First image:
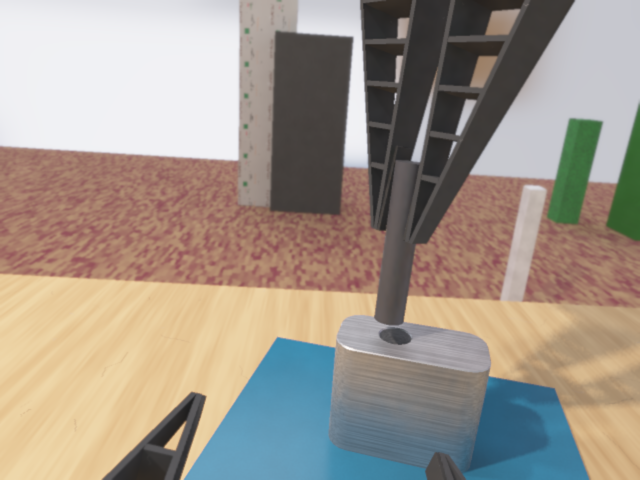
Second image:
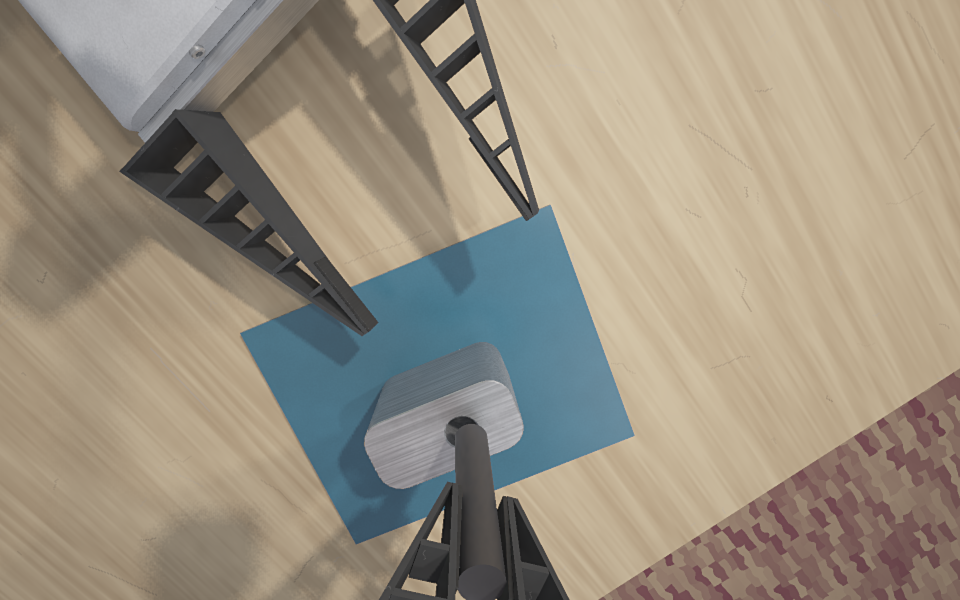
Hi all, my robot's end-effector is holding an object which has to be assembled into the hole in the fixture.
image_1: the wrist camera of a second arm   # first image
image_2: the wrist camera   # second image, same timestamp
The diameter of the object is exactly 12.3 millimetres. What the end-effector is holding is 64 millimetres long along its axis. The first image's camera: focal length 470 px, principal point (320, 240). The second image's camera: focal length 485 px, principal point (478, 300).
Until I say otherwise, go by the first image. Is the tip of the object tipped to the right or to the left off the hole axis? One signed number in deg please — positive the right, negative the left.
-1.3
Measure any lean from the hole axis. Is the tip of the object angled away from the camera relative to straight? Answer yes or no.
no
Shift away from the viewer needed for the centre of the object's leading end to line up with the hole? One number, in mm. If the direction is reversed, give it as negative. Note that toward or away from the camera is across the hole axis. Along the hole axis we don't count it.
0
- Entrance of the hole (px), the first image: (395, 335)
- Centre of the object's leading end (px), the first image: (388, 319)
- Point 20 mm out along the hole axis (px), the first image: (401, 291)
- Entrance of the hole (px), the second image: (462, 432)
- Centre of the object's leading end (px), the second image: (471, 438)
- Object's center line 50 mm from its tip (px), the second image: (478, 539)
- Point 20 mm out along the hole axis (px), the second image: (463, 460)
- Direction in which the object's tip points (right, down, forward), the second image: [-0.06, -0.29, 0.96]
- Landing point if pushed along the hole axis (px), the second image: (470, 429)
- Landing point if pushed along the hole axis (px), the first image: (387, 334)
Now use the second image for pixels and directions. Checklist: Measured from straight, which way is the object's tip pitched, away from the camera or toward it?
The tip is pitched 4.2° toward the camera.
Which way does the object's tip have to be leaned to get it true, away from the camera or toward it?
Away
